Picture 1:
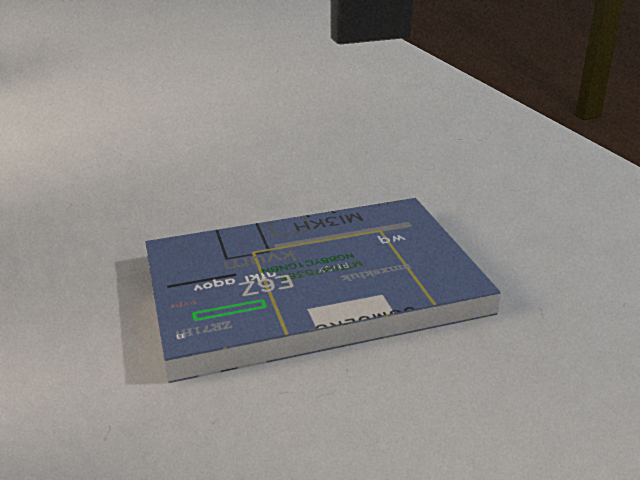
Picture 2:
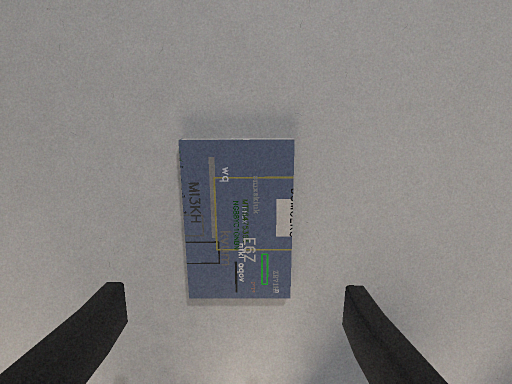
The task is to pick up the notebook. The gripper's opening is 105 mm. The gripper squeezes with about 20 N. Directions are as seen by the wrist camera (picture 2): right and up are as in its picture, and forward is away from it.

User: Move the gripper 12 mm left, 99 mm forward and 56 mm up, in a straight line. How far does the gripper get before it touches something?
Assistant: All the way

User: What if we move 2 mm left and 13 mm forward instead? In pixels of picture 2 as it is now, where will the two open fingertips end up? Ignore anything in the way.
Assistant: (131, 295) and (333, 298)

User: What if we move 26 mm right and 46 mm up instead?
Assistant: (180, 206) and (398, 209)

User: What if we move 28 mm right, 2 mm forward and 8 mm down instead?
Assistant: (183, 317) and (399, 320)

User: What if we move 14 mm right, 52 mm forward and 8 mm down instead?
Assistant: (180, 287) and (343, 290)
